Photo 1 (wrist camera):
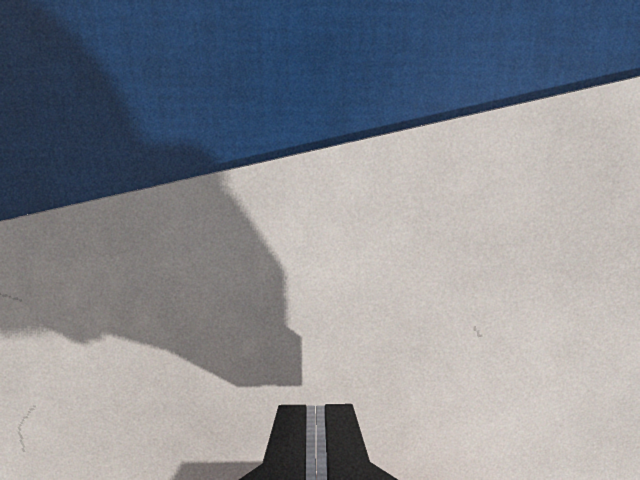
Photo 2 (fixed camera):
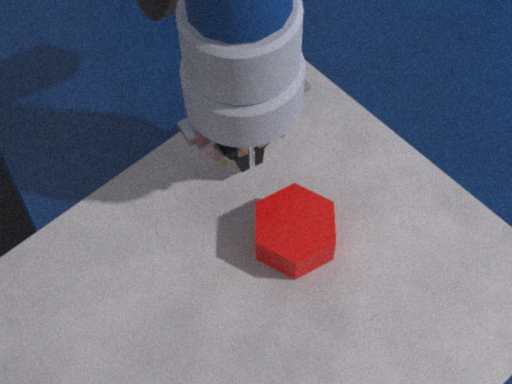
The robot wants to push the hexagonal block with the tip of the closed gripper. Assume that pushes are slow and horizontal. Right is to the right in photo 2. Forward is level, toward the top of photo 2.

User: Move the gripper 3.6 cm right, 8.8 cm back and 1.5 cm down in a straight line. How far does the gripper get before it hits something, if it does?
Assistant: About 3.1 cm
